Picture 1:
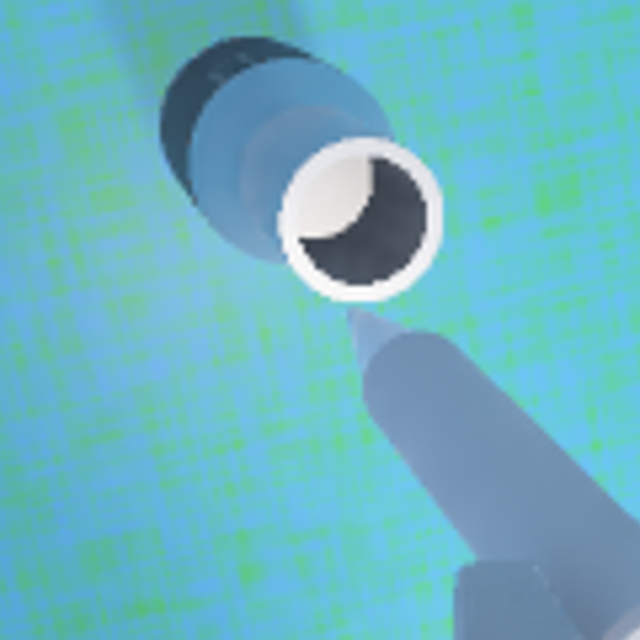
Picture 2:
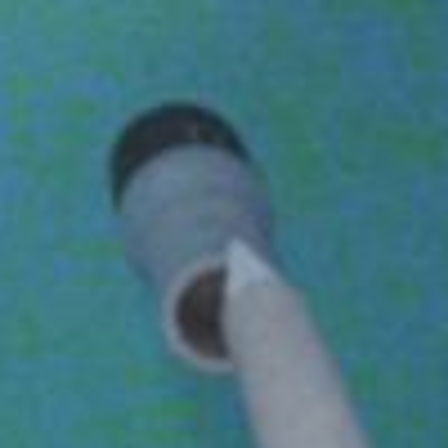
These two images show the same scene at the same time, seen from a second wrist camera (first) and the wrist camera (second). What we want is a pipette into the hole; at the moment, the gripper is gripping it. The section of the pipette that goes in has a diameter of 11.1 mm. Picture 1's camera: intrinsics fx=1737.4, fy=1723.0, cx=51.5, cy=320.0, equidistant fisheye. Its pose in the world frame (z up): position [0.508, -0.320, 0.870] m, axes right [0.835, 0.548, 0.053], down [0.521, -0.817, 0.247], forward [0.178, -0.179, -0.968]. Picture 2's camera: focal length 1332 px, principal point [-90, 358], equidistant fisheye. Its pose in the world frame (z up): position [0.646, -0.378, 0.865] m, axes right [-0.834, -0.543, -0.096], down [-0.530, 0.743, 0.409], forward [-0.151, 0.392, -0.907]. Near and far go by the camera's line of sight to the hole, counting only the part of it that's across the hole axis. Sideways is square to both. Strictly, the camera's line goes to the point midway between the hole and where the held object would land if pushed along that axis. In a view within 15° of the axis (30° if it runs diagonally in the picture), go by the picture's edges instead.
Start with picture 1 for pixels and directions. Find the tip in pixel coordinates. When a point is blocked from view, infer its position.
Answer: [353, 315]

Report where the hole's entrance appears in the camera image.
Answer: [362, 220]

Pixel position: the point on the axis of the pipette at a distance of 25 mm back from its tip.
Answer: [401, 368]

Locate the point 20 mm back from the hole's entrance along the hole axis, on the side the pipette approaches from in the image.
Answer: [401, 254]

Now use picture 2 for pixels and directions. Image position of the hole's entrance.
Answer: [225, 314]

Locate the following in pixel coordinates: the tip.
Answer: [235, 244]

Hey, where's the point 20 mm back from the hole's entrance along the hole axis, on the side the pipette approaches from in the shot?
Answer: [240, 363]

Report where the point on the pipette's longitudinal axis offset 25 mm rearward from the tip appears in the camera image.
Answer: [257, 301]

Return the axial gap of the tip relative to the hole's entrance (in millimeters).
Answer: 0.2

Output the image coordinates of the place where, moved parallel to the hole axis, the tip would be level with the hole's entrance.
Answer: [235, 244]

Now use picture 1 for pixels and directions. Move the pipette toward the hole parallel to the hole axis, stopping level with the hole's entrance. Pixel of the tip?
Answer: [353, 314]

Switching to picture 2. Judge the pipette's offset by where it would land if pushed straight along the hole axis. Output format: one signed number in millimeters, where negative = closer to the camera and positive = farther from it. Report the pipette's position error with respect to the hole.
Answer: -11.0

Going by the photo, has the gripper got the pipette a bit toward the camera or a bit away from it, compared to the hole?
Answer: A bit toward the camera, 11.0 mm.

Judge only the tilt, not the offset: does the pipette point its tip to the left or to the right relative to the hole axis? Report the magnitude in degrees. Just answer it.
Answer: 0 degrees

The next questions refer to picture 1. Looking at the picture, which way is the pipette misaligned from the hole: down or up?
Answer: Down

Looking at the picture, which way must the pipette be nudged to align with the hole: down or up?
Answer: Up
